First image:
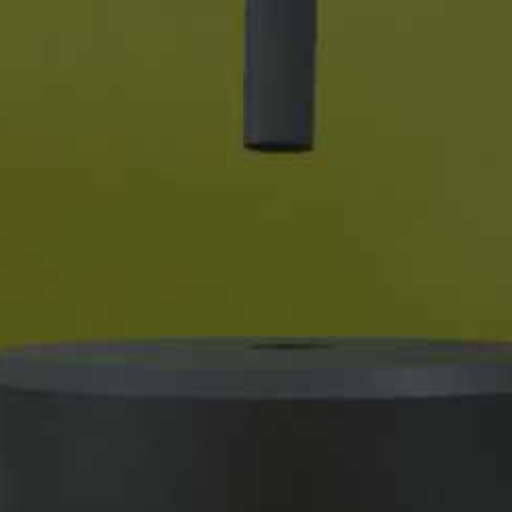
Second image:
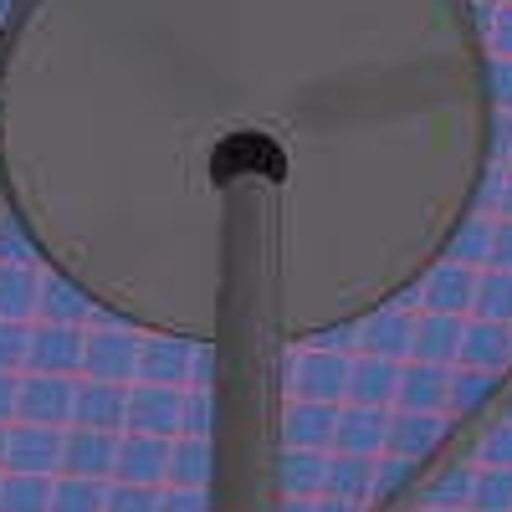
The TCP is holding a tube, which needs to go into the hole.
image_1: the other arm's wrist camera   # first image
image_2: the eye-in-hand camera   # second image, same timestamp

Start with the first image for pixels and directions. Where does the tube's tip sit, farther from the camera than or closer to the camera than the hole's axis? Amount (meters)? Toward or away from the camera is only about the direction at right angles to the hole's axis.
closer, 0.0035 m
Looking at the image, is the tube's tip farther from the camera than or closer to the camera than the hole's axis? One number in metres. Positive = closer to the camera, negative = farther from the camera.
0.0035
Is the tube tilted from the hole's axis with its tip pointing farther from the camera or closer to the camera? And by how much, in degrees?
closer, 3.5°
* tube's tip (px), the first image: (278, 147)
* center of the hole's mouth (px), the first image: (292, 346)
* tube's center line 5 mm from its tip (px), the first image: (279, 73)
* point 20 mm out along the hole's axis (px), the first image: (292, 66)
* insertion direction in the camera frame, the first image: [0.00, 0.98, 0.22]
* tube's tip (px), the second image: (250, 198)
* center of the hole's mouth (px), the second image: (247, 166)
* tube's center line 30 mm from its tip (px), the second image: (247, 410)
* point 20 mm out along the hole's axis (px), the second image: (247, 271)
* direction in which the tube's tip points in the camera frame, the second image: [0.01, -0.48, 0.88]
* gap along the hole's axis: 0.0140 m
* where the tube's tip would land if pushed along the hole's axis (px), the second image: (250, 129)
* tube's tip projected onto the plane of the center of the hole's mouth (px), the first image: (278, 349)
